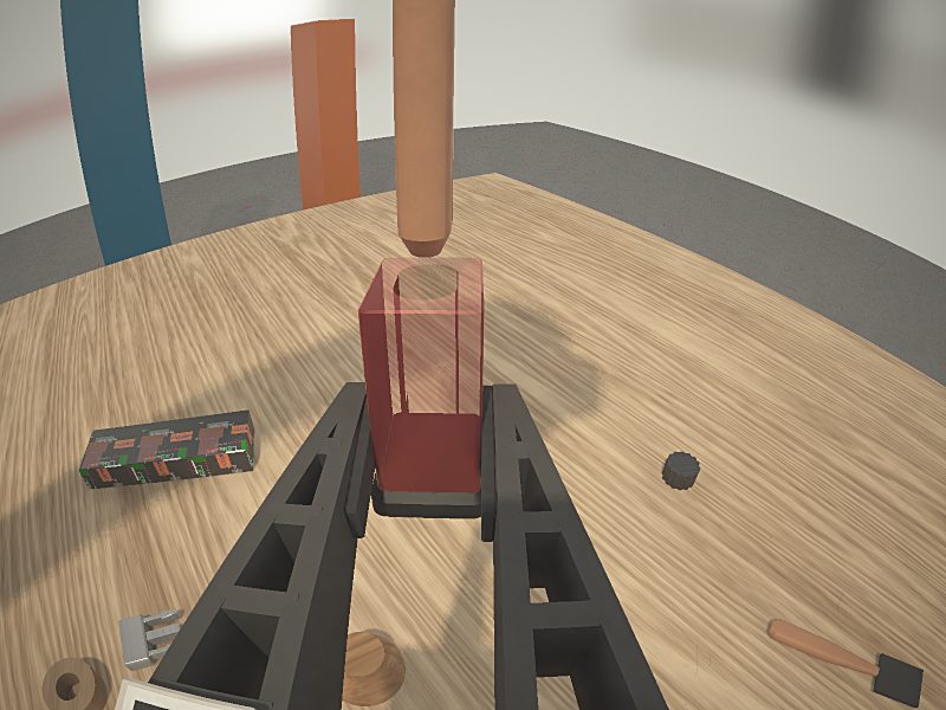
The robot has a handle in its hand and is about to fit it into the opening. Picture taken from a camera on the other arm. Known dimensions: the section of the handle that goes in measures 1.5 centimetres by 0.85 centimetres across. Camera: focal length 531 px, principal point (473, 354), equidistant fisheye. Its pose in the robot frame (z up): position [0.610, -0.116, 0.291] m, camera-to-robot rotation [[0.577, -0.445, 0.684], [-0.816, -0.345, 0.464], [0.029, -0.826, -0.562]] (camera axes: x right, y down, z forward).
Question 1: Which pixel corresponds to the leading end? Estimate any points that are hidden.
(426, 246)
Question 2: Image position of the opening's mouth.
(426, 280)
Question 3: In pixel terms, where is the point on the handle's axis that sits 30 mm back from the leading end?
(424, 64)
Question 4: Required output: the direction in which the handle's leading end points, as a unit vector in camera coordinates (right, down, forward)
[-0.02, 0.83, 0.56]
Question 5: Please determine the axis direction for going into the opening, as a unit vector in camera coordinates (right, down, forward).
[-0.01, 0.88, 0.48]
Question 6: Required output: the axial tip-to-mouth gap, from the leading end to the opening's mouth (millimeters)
5.7 mm
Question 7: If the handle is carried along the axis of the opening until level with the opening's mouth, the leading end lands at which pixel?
(427, 278)
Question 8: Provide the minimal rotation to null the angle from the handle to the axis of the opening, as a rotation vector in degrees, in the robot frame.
[-4, 4, 0]
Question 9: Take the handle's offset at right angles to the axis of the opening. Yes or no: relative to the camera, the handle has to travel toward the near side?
Yes
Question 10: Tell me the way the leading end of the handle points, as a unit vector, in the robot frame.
[0.00, -0.01, -1.00]
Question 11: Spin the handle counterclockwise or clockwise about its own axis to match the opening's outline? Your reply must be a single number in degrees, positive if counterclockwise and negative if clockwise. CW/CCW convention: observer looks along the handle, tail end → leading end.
0
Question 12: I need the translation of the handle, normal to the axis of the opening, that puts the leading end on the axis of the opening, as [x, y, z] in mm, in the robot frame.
[-0.8, -0.5, 0.1]
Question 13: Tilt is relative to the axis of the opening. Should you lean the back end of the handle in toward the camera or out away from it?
away
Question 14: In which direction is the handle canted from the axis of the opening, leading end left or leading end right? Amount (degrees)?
0 degrees
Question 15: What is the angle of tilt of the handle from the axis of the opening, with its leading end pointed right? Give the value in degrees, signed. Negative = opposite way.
0
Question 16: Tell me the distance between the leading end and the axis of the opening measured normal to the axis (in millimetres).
1.0 mm
